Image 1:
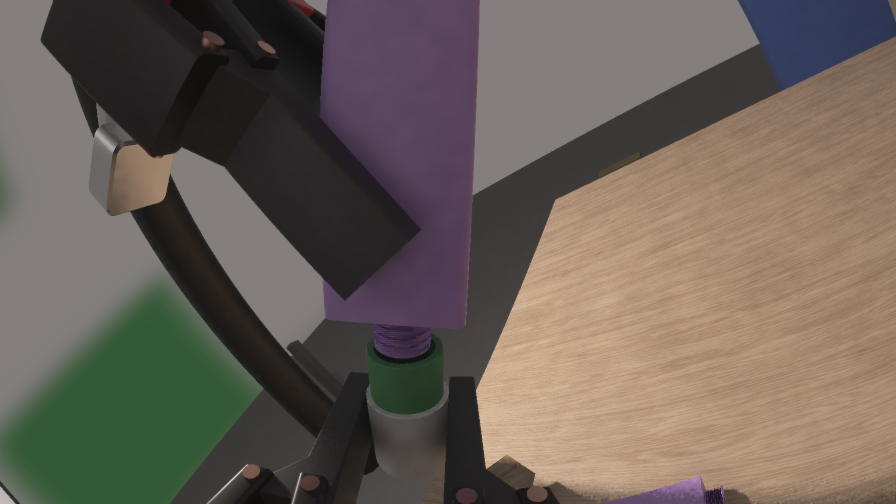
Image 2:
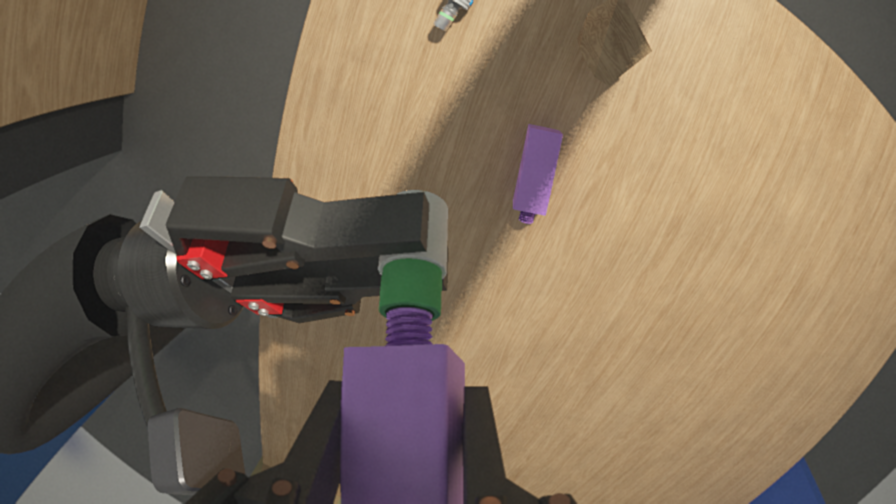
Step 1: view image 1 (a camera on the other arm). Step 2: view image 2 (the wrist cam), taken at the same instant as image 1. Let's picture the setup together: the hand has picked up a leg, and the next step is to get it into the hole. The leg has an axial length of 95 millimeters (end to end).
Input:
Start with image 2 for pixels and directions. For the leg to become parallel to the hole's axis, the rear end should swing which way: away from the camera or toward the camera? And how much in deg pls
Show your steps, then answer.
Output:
If it were straight, the leg would be seen about 70° from end-on
It's seen about 72° from end-on
Its rear end leans 72 - 70 = 2° away from the camera, so its tip points toward the camera
Answer: 2° toward

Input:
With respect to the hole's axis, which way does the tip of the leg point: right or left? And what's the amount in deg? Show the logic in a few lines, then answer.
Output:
Tip at (409, 314)
50 mm back along its center line: (407, 464)
If it were straight, that would be at (402, 464)
The difference has a component of 5.1 px right
At about 3.25 px/mm, that's 5.1 / 3.25 = 1.6 mm
Its rear end leans asin(1.6 / 50) = 2° that way, so its tip points left
Answer: 2° left

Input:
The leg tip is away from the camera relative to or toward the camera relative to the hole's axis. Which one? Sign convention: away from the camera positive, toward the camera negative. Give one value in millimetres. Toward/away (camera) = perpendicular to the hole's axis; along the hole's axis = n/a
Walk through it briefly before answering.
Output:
Image 2: tip at (409, 314), hole at (409, 313)
Image 1: tip at (402, 344), hole at (404, 346)
Let g be the gap along the axis, d the offset away from image 2's camera, and s the offset to the right in image 2
s ≈ 0.0 mm
In image 2 it looks 0.3 mm out along the axis: 0.94 g + 0.34 d = 0.3
In image 1 it looks -0.5 mm across the axis (right is positive): 0.89 d + 0.47 s = -0.5
Solving: g = 0.5 mm, d = -0.6 mm
Answer: -0.6

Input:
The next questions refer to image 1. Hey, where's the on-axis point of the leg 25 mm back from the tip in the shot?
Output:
(402, 258)

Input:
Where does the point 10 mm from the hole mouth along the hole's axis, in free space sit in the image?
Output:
(402, 314)

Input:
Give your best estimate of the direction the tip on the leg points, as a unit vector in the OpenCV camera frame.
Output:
[-0.04, 0.95, 0.30]

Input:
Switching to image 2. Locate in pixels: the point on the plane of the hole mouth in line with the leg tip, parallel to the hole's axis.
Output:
(409, 313)

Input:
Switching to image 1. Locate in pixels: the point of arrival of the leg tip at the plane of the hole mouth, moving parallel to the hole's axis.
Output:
(402, 345)
